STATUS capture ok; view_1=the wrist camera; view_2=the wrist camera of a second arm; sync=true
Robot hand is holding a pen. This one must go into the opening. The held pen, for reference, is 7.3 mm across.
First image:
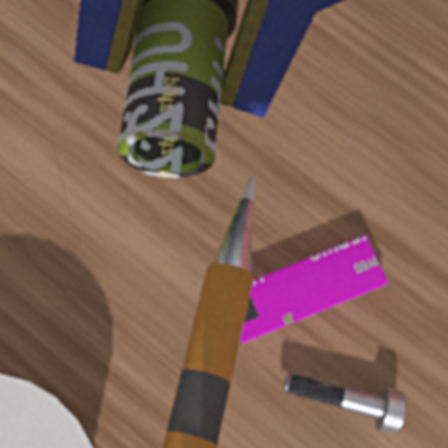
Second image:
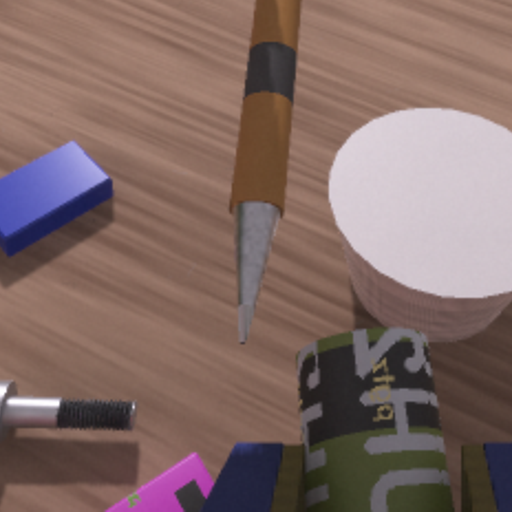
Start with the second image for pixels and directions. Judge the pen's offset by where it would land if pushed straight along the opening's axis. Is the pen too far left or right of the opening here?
left
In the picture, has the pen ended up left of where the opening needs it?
Yes
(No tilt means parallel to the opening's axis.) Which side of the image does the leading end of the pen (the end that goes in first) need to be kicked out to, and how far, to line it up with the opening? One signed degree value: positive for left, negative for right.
-8°
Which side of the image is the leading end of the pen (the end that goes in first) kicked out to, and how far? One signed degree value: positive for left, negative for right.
8°
